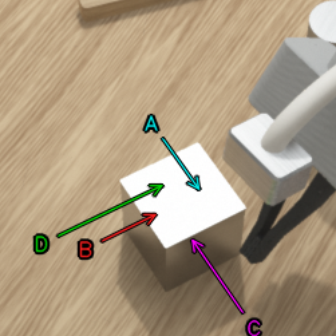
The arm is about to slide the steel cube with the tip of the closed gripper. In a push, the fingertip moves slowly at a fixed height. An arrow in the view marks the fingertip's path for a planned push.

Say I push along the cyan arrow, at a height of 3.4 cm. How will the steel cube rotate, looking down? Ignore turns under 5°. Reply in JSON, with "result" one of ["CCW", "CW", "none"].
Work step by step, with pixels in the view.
The push goes from (162, 138) to (198, 188).
In the view, it goes mostly down.
The center of mass is at (181, 218).
The push's line passes right of the center of mass.
Pushing down, right of the center of mass, turns it clockwise.
Answer: {"result": "CW"}
